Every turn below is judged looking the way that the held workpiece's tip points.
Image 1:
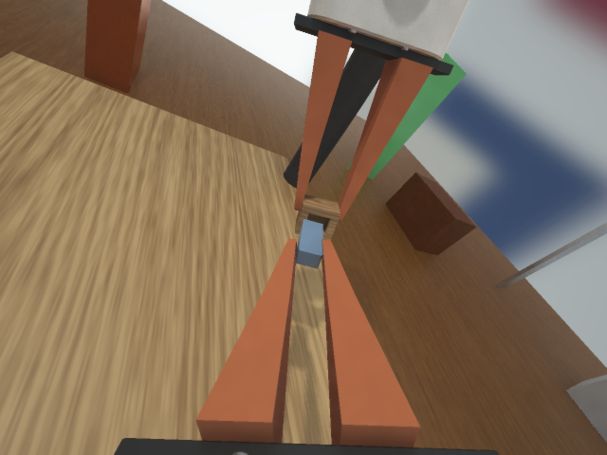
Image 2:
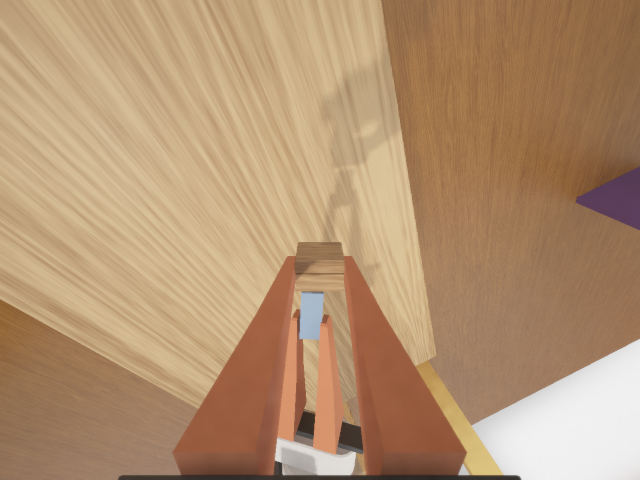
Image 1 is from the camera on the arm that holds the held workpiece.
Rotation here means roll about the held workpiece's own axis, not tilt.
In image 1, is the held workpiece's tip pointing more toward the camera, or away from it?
away

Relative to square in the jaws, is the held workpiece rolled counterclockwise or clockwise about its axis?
clockwise

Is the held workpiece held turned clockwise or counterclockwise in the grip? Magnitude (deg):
clockwise, 15 degrees
